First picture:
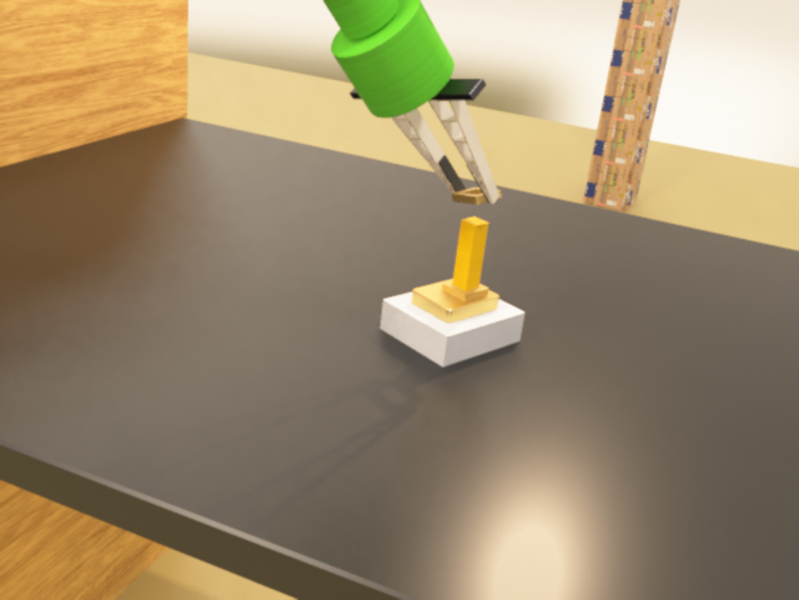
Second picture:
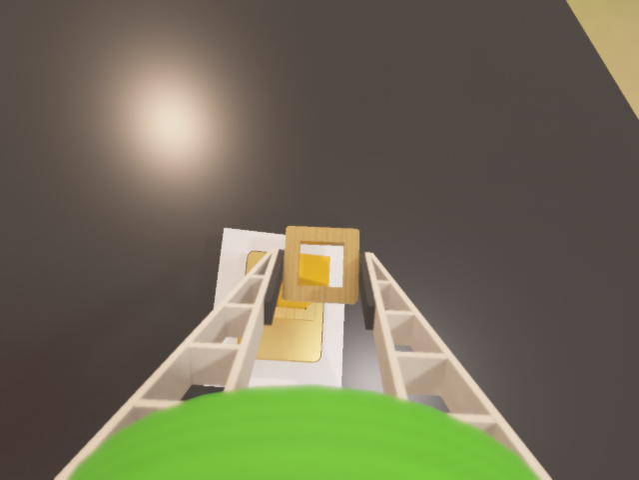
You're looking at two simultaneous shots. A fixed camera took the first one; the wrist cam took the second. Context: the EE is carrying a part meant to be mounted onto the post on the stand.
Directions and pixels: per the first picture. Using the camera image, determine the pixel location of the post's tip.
[475, 221]

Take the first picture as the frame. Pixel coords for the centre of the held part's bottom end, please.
[476, 199]

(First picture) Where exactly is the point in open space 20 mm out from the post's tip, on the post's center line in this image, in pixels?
[478, 195]

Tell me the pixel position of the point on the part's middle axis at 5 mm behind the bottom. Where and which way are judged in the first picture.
[476, 193]

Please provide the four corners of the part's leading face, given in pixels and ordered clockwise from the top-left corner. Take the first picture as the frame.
[451, 201], [475, 194], [501, 198], [477, 204]

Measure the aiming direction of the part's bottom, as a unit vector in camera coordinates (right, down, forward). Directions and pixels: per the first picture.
[0.08, 0.95, 0.30]

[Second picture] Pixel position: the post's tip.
[312, 271]

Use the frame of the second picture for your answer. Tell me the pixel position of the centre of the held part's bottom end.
[321, 266]

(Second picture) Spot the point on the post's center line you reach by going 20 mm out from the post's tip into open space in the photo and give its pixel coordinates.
[322, 260]

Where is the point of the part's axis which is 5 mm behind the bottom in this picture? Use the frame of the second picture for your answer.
[321, 264]

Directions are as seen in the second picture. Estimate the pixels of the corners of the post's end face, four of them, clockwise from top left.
[295, 252], [330, 256], [328, 291], [293, 288]

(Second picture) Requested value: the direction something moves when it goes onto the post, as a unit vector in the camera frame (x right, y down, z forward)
[-0.21, 0.28, 0.94]

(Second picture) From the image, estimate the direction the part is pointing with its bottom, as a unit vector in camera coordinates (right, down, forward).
[0.00, 0.23, 0.97]

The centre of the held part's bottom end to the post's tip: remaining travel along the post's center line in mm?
17.2 mm

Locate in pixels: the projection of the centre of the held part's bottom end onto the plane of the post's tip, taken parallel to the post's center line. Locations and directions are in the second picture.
[312, 275]

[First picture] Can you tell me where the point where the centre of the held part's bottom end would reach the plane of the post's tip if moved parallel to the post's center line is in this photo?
[473, 221]

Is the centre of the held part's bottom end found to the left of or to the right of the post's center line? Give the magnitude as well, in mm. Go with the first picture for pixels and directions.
1.1 mm left

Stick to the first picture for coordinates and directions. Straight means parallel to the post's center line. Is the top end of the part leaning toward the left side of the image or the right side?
Left side

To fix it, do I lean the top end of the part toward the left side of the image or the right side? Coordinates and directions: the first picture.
Right side

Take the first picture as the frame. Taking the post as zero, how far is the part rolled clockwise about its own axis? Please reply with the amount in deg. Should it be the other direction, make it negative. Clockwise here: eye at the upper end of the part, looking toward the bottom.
-1

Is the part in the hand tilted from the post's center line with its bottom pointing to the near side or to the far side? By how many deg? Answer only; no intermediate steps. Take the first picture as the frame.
5° to the near side

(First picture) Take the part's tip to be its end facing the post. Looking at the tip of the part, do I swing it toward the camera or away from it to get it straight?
Away

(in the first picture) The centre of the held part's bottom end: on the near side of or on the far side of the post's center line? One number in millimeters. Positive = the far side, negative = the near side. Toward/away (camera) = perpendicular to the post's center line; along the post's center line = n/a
-1.3

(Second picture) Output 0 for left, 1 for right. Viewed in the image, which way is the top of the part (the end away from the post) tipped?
0

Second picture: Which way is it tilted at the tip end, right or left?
right
